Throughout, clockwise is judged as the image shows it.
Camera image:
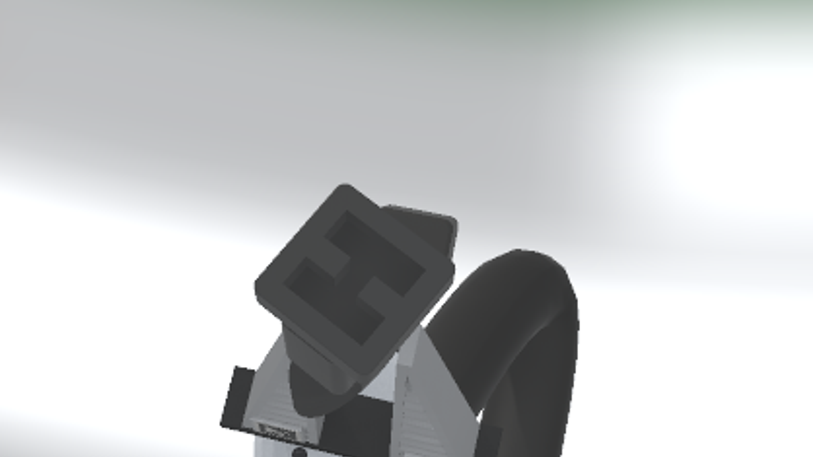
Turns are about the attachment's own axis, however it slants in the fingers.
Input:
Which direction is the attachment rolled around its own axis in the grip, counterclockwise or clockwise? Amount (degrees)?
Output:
26.1° clockwise
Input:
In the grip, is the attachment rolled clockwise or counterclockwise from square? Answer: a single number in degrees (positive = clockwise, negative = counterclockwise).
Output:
+26.1
